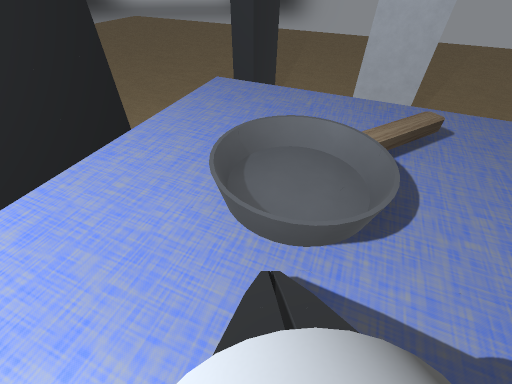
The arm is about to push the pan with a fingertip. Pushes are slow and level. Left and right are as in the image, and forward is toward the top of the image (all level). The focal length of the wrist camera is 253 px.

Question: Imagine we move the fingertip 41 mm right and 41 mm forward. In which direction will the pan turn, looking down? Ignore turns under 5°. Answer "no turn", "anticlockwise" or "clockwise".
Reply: anticlockwise

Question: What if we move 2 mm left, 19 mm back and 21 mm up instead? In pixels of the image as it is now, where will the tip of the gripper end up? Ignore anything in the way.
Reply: [269, 292]

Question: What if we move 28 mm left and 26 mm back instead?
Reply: [217, 326]

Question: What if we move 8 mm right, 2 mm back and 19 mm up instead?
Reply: [286, 263]
